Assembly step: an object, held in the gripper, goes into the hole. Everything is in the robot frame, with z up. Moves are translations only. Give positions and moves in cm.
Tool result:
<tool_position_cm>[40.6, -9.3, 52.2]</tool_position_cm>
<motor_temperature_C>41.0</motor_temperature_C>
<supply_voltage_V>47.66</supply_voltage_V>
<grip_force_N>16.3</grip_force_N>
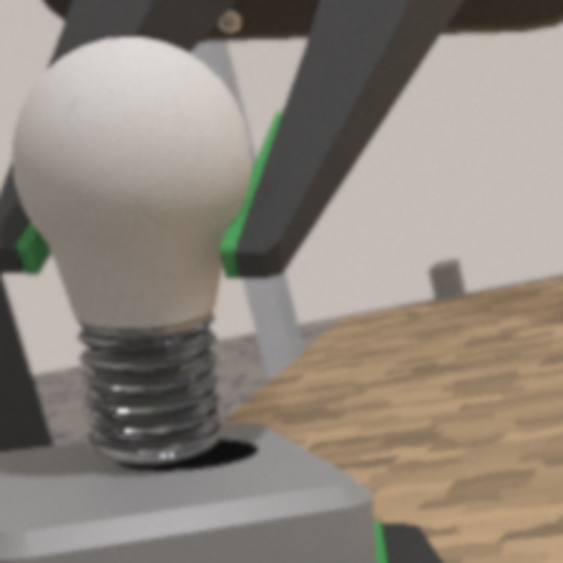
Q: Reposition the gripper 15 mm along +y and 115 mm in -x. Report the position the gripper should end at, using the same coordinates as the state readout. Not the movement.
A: [29.1, -7.8, 52.2]
